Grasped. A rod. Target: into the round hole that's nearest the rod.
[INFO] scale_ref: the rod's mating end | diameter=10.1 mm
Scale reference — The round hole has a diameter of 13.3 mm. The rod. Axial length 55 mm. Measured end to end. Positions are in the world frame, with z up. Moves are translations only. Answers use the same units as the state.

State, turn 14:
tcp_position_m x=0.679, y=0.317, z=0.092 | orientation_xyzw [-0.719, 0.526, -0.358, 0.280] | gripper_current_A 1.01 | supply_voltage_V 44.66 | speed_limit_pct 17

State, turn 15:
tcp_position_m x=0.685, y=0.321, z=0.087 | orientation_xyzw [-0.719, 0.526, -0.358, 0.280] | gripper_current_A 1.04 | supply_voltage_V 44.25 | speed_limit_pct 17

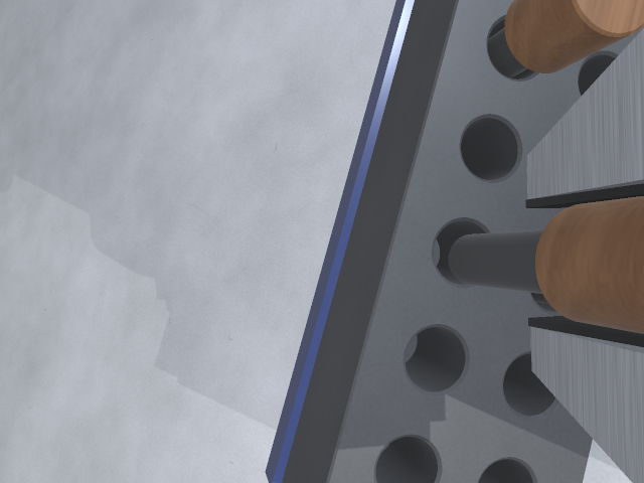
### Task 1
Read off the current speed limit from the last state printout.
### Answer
17%
